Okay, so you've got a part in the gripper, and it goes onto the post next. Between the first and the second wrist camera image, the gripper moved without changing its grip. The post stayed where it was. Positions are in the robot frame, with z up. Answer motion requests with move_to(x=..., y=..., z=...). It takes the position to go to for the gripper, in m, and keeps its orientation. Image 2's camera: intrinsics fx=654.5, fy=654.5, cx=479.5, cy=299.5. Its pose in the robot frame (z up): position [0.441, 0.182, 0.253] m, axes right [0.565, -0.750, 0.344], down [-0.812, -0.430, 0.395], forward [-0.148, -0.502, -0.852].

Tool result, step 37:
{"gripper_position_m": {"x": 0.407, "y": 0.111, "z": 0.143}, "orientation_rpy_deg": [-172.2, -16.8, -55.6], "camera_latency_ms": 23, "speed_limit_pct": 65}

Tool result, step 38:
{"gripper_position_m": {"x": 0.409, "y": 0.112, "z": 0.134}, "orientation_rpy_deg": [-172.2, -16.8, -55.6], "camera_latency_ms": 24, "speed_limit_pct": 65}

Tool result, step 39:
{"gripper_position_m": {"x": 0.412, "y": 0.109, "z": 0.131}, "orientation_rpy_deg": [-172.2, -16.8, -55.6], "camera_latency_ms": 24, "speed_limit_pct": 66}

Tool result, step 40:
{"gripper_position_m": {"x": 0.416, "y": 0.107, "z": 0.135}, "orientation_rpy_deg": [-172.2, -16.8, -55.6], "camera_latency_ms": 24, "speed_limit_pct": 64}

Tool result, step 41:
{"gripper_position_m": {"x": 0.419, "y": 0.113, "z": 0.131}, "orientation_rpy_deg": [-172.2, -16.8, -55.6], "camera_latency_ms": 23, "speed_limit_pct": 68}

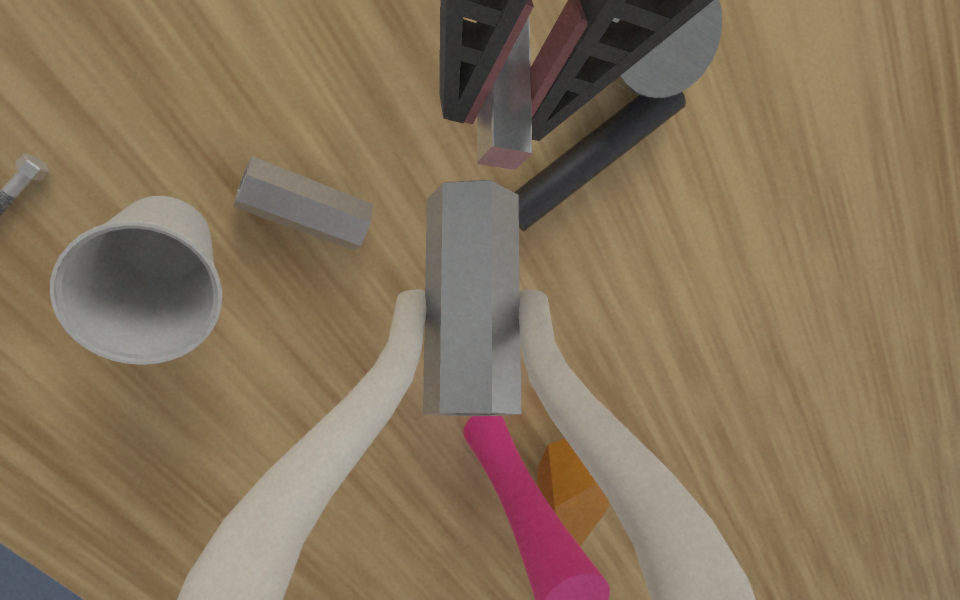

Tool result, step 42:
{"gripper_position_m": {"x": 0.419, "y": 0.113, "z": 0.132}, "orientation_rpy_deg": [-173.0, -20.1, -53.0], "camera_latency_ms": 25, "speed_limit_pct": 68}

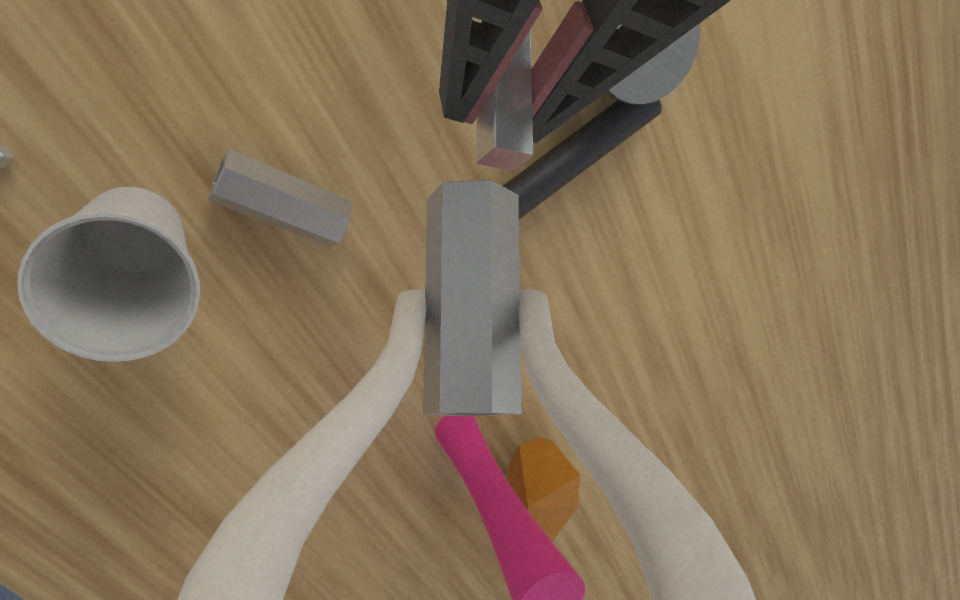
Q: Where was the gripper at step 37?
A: {"x": 0.407, "y": 0.111, "z": 0.143}
